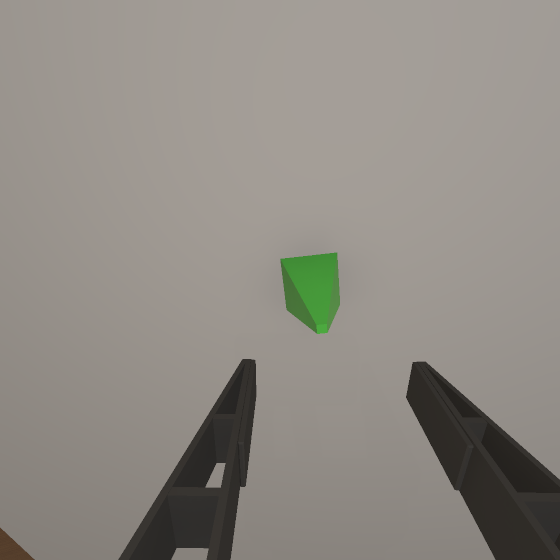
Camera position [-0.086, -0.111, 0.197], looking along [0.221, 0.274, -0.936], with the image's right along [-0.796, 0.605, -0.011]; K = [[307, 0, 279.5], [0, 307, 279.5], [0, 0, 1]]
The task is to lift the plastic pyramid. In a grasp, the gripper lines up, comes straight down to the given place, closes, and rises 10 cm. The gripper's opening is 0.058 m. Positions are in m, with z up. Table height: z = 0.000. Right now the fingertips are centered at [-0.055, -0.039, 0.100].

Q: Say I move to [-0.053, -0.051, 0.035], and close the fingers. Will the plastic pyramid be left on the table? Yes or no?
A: No
